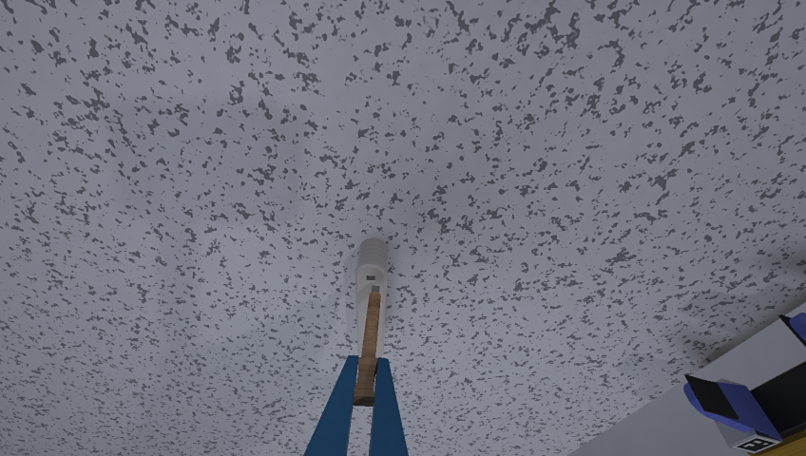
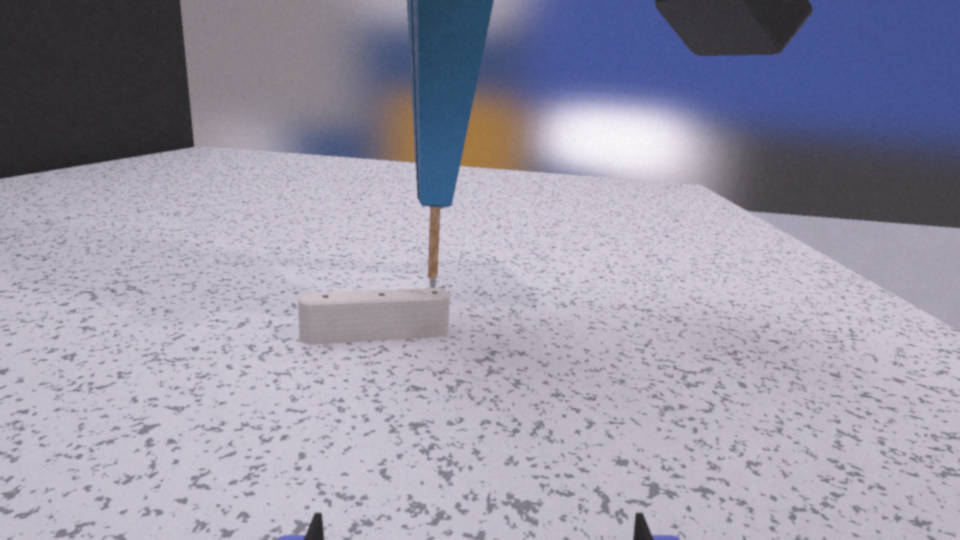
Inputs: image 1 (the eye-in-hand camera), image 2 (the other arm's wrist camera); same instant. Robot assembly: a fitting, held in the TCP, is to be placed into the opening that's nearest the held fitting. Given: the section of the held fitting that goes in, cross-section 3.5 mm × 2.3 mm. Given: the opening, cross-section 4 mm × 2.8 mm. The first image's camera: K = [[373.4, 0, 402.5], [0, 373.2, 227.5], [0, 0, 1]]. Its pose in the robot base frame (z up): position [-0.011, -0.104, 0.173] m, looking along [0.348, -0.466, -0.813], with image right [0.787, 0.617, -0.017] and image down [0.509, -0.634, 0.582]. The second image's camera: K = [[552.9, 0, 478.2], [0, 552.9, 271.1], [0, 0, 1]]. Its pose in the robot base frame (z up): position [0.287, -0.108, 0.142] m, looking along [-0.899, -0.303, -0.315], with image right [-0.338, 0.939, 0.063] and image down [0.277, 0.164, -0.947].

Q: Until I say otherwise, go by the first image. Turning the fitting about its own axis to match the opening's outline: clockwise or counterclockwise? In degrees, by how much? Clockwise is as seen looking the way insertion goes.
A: Hard to tell from this view: probably between 11.0 degrees clockwise and 22.0 degrees counterclockwise. A closer look or another angle would help.
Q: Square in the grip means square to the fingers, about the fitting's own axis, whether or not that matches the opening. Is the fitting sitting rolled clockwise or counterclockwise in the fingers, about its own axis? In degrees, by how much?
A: Hard to tell from this view: somewhere between 23.0 degrees clockwise and 10.0 degrees counterclockwise. A closer look or another angle would help.
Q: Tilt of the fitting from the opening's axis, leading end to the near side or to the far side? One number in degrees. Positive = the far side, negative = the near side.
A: 0.0
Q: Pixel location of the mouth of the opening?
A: (370, 278)
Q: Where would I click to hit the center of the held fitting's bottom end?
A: (375, 287)
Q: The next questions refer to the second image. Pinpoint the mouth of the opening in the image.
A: (434, 292)
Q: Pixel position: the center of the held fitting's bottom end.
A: (432, 286)
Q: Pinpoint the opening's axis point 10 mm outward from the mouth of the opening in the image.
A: (435, 273)
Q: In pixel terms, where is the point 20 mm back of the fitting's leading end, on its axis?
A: (433, 247)
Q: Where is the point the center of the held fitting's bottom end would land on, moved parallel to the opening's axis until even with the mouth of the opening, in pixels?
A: (431, 294)
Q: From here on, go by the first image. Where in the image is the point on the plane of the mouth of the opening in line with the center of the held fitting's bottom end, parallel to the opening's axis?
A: (376, 281)
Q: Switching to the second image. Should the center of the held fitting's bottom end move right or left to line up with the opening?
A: Right
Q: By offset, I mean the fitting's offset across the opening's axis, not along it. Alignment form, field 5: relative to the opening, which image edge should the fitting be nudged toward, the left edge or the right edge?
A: Right edge
